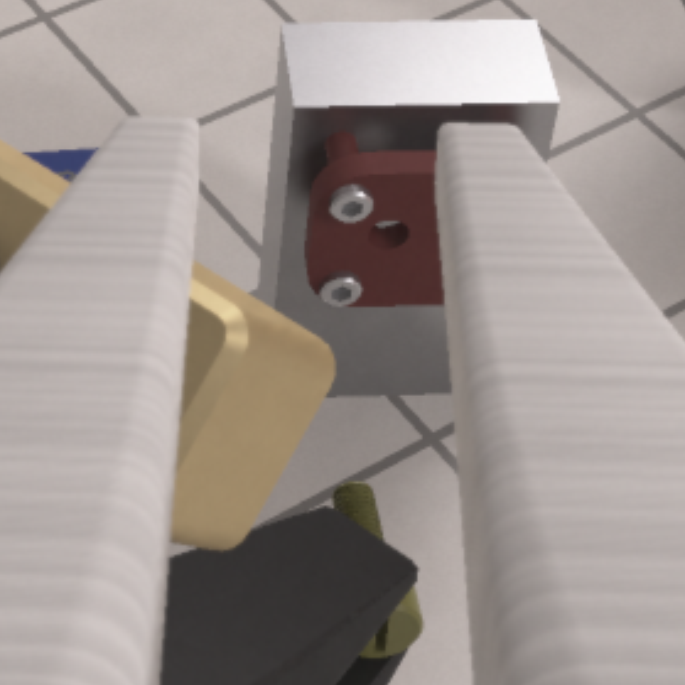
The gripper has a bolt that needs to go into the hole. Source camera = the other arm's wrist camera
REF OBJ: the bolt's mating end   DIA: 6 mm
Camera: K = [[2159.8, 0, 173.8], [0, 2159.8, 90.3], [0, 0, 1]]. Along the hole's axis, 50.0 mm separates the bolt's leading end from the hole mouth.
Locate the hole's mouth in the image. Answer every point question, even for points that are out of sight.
[388, 234]

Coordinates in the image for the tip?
[352, 493]

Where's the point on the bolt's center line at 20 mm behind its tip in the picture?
[376, 610]

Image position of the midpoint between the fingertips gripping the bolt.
[370, 573]

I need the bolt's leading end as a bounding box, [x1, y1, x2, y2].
[331, 480, 372, 507]

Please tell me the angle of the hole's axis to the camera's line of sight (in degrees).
47°

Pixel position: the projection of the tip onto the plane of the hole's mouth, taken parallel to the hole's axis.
[312, 234]

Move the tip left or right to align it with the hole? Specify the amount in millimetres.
right, 12 mm

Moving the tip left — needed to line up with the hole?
no

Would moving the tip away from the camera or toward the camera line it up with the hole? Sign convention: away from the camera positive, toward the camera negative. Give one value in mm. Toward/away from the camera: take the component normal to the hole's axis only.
3

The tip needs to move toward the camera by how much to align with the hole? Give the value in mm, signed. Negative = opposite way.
-3

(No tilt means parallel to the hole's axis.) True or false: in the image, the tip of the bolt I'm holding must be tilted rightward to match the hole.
True

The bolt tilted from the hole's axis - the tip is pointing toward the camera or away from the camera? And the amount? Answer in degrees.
away, 3°

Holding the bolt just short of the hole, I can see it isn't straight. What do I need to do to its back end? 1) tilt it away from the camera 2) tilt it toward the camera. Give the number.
1

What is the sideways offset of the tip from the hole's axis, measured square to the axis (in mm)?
12 mm
